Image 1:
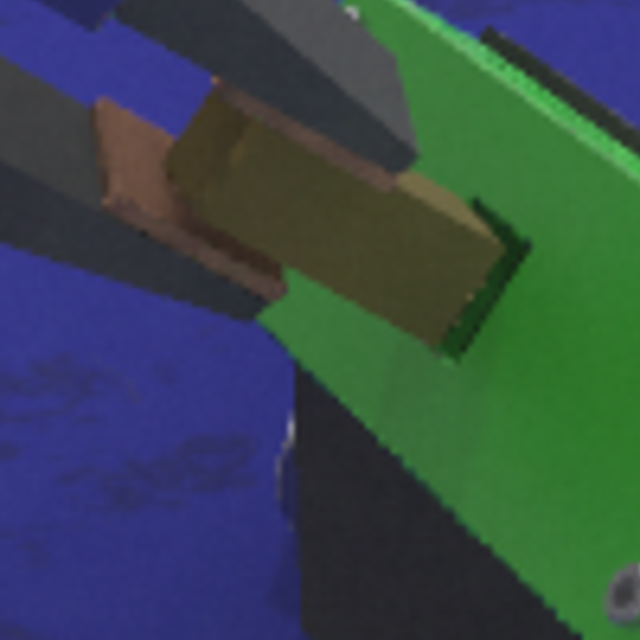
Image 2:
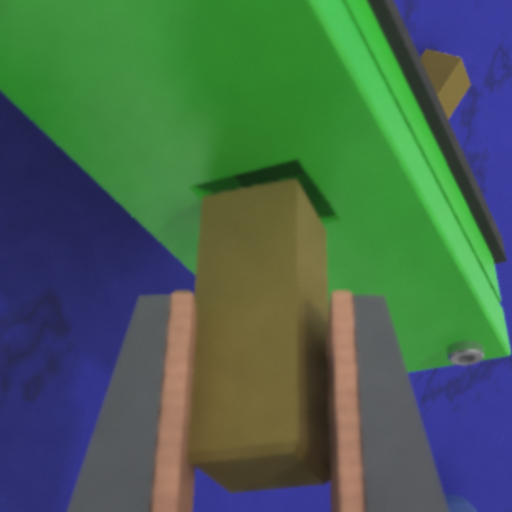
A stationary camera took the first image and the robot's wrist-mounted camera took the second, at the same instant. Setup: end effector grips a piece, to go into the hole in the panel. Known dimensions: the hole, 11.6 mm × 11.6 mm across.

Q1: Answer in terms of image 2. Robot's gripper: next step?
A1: Twist the piece 5 degrees counterclockwise, as seen from its back end. Then guide it straight in.
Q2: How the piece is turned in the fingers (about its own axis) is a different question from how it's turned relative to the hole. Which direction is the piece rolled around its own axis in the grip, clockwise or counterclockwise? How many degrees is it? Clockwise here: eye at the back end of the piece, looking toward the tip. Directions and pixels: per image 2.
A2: Counterclockwise, 19 degrees
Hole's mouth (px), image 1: (462, 281)
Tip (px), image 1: (453, 275)
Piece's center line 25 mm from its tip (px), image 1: (225, 147)
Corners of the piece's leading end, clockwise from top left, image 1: (464, 211), (503, 254), (443, 341), (405, 296)
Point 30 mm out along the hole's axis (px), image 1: (187, 124)
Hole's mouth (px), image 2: (267, 203)
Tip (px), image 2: (265, 208)
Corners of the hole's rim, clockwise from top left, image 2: (194, 188), (295, 162), (336, 218), (241, 240)
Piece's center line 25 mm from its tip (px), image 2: (260, 452)
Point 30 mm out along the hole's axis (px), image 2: (262, 506)
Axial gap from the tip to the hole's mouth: 0.8 mm
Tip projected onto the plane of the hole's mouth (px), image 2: (266, 202)
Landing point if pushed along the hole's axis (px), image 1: (460, 279)
